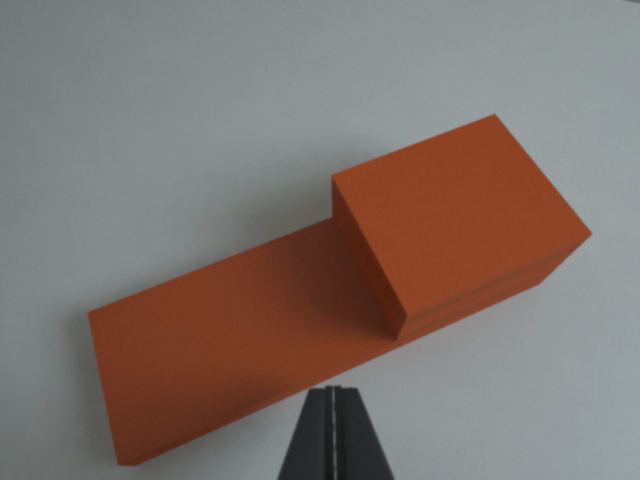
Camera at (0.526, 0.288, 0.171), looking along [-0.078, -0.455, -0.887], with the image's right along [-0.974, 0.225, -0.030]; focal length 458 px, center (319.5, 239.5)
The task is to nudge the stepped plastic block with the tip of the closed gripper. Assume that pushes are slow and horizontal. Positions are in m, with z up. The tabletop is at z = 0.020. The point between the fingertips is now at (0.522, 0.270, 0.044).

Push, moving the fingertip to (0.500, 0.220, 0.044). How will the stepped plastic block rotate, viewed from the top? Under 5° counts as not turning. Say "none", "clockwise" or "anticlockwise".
none
